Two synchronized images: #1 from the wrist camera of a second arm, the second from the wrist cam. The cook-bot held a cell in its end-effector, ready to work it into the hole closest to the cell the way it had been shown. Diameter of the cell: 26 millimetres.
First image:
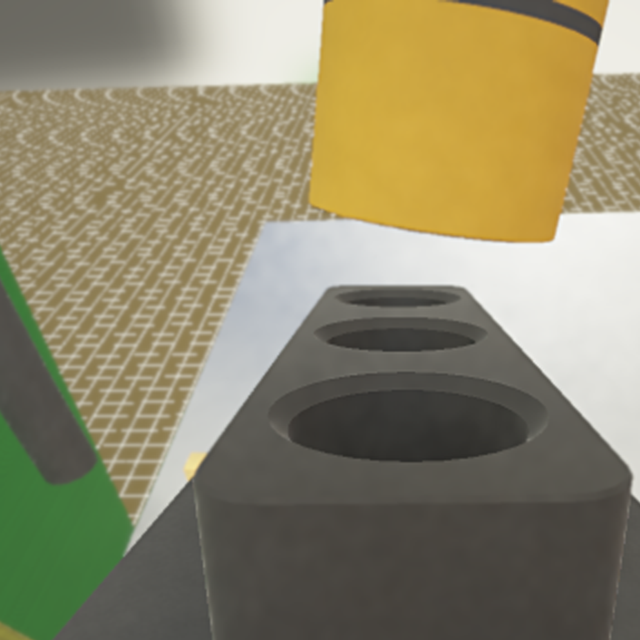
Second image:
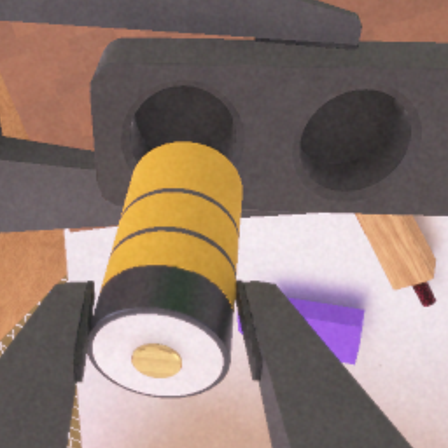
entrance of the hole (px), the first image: (408, 407)
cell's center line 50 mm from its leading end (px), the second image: (157, 358)
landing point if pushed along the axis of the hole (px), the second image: (188, 151)

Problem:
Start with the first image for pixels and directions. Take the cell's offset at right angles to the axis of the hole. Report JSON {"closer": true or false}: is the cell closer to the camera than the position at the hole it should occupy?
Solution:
{"closer": false}

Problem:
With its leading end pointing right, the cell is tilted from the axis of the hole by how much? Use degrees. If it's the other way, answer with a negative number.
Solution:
-8

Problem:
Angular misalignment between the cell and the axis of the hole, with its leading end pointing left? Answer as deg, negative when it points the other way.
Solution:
8
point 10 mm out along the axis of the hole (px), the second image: (181, 160)
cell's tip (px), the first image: (432, 221)
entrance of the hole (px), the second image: (182, 142)
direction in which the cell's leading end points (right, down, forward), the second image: [0.13, -0.74, 0.66]
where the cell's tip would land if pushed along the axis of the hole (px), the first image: (429, 403)

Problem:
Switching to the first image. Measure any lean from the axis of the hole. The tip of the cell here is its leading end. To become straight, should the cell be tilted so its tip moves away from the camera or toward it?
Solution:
It should be tilted so its tip moves toward the camera.
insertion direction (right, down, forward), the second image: [0.05, -0.65, 0.76]
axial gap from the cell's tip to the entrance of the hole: 20 mm
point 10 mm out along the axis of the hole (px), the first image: (408, 320)
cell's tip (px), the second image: (186, 190)
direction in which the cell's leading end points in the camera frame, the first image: [-0.14, 0.90, 0.41]

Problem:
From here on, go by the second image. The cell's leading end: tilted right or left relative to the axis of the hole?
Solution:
right

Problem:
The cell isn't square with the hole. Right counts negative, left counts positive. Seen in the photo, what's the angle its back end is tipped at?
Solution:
4°

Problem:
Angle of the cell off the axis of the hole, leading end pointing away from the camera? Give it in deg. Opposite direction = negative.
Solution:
-8

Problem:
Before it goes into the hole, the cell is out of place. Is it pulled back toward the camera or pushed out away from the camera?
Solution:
Pushed out

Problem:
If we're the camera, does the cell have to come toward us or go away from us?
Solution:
toward us
